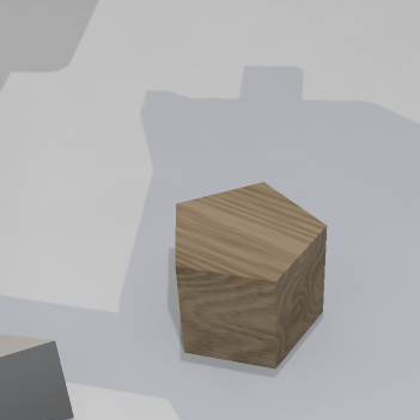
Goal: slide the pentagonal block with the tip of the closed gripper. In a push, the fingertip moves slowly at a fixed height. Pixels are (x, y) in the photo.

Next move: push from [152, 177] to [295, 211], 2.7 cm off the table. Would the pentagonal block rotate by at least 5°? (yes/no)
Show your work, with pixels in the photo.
In the photo, it goes mostly right.
The center of mass is at [245, 274]. Projected to the push's height, it's at [244, 246].
The push's line passes above the center of mass.
Pushing right, above the center of mass, turns it clockwise.
Answer: yes
